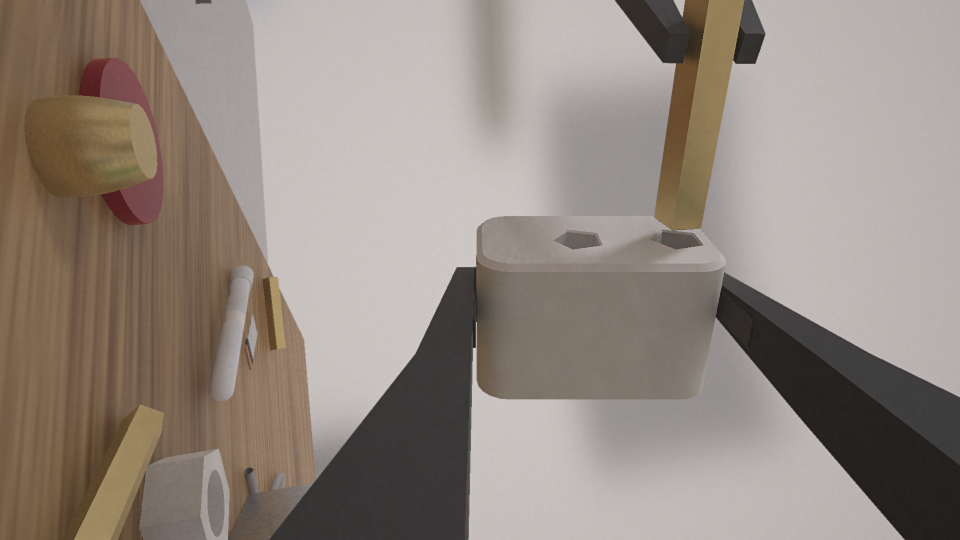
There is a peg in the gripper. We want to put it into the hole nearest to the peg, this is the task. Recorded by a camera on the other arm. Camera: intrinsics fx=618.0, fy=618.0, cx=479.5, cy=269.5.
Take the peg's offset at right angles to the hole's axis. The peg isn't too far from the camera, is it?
Yes, it is.

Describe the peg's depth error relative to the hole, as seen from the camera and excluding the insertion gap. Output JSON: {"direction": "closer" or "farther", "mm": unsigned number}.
{"direction": "farther", "mm": 2}

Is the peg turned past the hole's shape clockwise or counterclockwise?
clockwise

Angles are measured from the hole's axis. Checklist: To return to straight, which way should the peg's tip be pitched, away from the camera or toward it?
The tip should be pitched 6.7° toward the camera.
